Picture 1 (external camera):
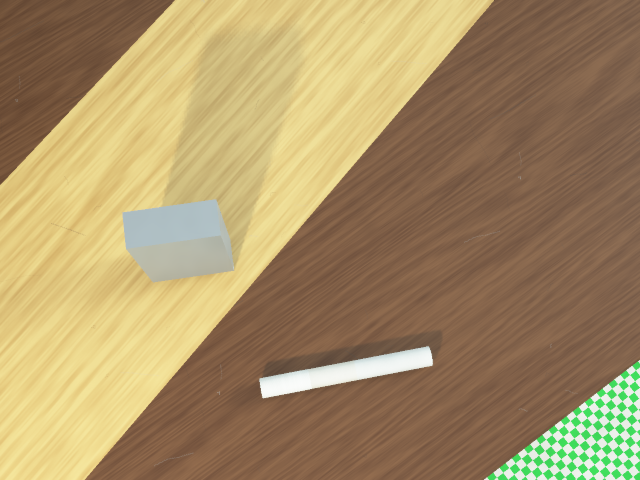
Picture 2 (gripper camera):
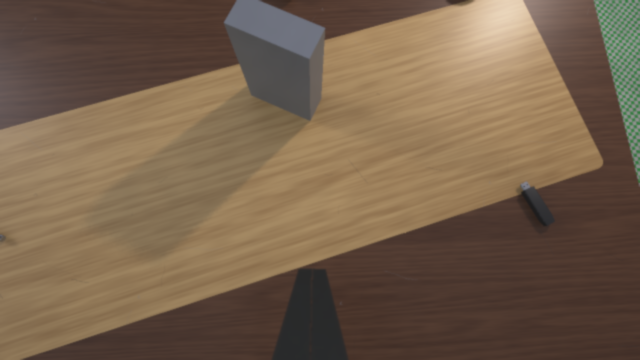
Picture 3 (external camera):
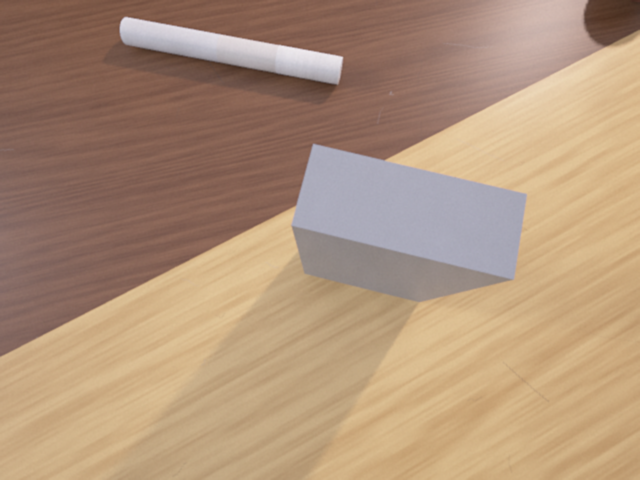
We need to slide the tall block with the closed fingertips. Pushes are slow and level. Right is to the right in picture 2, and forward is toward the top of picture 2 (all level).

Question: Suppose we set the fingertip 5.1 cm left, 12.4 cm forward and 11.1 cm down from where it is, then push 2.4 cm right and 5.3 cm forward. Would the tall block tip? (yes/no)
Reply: yes
